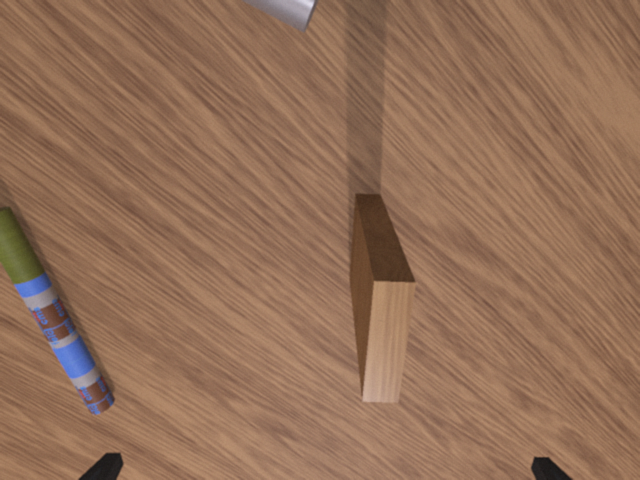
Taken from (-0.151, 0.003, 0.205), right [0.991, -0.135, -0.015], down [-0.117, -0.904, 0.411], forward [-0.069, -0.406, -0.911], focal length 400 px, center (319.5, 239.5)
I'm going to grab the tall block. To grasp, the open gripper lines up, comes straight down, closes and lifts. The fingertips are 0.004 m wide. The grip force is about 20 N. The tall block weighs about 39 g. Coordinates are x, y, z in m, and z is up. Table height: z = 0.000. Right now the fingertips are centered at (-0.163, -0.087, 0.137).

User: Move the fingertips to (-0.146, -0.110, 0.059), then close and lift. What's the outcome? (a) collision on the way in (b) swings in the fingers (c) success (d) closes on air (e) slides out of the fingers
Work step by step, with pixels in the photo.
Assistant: Open fingertips: (258, 332) and (485, 333)
Their height above the table: 0.059 m
Way in: clear.
The fingers overlap it by 0.034 m from their tips.
Width at the pads: 0.013 m
Once gripped, the pads press on it head-on.
Weight: about 39 g
Center of mass: (372, 279), 0.020 m horizontally from the middle of where it's gripped
The pads can hold that.
Answer: c

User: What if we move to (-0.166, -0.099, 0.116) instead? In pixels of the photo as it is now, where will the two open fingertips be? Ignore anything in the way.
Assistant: (158, 422) and (485, 425)
